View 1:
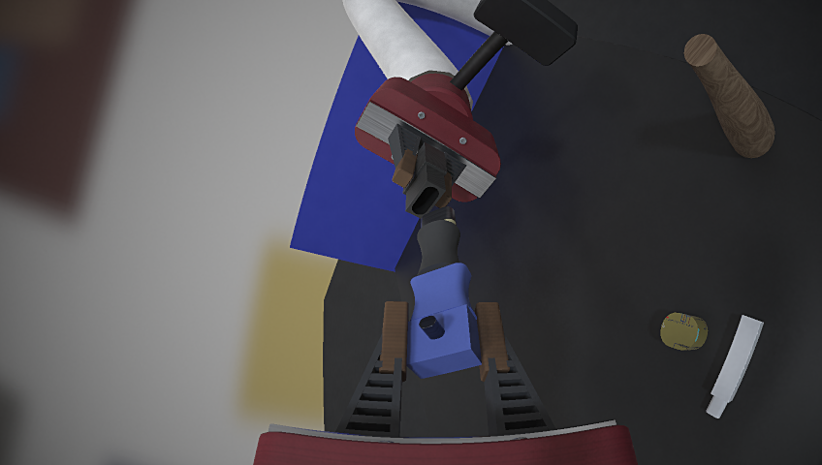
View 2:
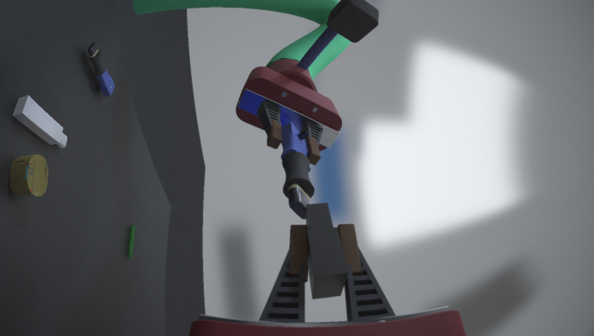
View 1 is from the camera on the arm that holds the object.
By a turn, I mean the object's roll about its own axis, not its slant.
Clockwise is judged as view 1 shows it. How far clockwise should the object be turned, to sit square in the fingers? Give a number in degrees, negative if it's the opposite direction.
27
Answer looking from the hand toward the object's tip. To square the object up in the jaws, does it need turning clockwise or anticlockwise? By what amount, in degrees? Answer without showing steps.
clockwise, 27 degrees
